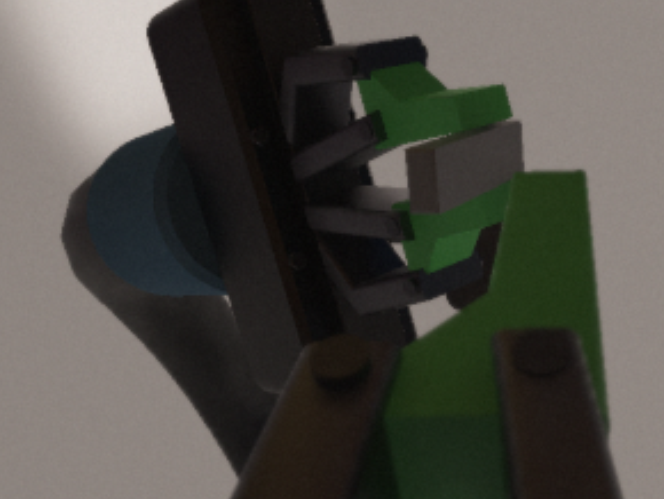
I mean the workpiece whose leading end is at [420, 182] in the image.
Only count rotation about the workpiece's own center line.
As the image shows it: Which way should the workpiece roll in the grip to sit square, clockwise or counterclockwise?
counterclockwise
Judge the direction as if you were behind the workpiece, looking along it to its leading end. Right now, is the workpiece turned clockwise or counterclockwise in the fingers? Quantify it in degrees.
counterclockwise, 12°
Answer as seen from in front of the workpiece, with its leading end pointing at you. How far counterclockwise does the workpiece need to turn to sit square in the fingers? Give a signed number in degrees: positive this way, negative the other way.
+12
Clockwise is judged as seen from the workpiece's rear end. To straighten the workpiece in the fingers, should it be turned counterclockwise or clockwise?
clockwise
